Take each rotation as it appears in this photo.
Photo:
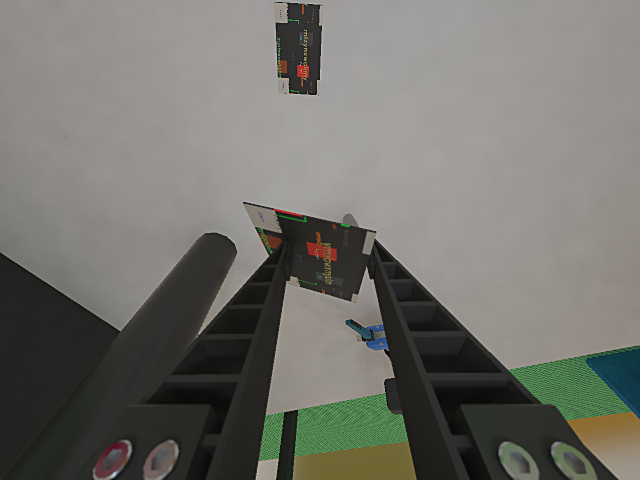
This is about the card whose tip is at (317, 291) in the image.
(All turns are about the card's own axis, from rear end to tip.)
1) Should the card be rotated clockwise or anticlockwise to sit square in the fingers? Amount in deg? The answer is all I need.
18° anticlockwise

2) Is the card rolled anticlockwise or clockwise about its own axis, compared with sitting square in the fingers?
clockwise
